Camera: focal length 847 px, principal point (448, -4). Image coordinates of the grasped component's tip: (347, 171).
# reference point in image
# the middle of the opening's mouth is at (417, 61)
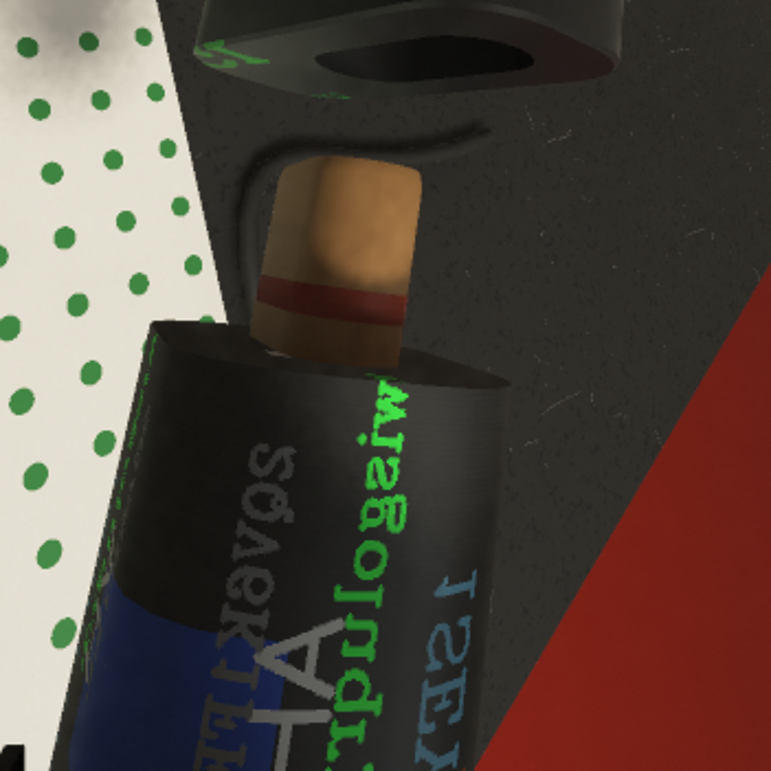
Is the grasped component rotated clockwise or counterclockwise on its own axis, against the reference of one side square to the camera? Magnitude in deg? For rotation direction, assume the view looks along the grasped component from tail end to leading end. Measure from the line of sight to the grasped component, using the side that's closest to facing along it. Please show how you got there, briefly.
Across its leading end, its midline runs from (298, 162) to (393, 179)
Square to the camera, that would run from (297, 163) to (396, 178)
So it's rolled about 15° clockwise
=> 15° clockwise
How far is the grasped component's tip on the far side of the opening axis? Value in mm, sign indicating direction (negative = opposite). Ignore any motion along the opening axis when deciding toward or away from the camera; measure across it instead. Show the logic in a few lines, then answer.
Leading end at (347, 171), opening at (417, 61)
Gap along the axis ≈ 9.2 mm
Pushed straight in, it lands at (363, 75)
Its miss has a component of 21.9 px farther from the camera
Scale that way ≈ 2.52 px/mm
Offset = 21.9 / 2.52 = 8.7 mm
=> +8.7
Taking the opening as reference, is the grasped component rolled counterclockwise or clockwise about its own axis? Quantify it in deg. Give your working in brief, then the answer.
Across its leading end, its midline runs from (298, 162) to (393, 179)
Matched to the opening, that would run from (307, 161) to (384, 179)
So it's rolled about 23° counterclockwise
=> 23° counterclockwise
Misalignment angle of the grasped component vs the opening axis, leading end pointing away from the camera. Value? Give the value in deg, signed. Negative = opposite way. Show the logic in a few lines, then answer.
Leading end at (347, 171)
30 mm back along its center line: (286, 538)
If it were straight, that would be at (286, 538)
The difference has a component of 0.0 px closer to the camera
At about 3.71 px/mm, that's 0.0 / 3.71 = 0.0 mm
Its tail end leans asin(0.0 / 30) = 0° that way
=> 0
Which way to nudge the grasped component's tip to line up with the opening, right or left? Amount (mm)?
4.8 mm right
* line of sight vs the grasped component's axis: 84°
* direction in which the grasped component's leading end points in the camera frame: [0.13, -0.94, 0.32]
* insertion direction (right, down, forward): [0.13, -0.94, 0.32]
